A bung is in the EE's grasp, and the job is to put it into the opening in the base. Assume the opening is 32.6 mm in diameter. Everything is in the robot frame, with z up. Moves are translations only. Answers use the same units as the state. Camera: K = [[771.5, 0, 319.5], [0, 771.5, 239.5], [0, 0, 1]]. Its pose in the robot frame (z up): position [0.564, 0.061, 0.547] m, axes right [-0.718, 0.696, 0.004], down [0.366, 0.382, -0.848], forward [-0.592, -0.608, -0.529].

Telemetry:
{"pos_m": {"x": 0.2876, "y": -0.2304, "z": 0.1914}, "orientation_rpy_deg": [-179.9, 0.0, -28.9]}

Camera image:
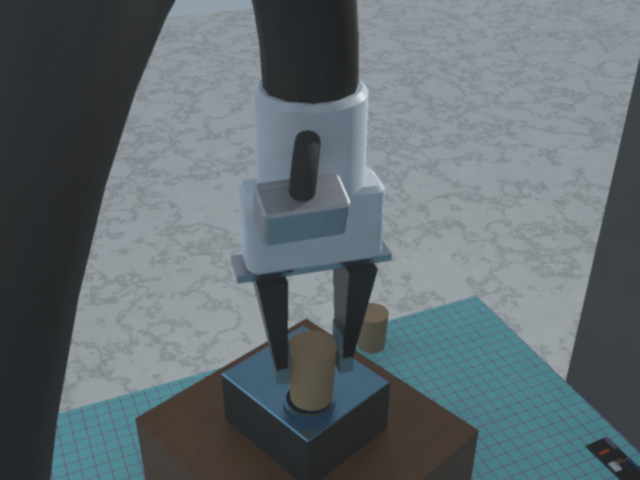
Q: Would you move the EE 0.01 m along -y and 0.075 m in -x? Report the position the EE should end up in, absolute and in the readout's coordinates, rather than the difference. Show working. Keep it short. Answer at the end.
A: Now at {"x": 0.2876, "y": -0.2304, "z": 0.1914}
Move by {"x": -0.0750, "y": -0.0100, "z": 0.0000}
x: 0.2876 - 0.0750 = 0.2126
y: -0.2304 - 0.0100 = -0.2404
z: 0.1914 + 0.0000 = 0.1914
So: {"x": 0.2126, "y": -0.2404, "z": 0.1914}
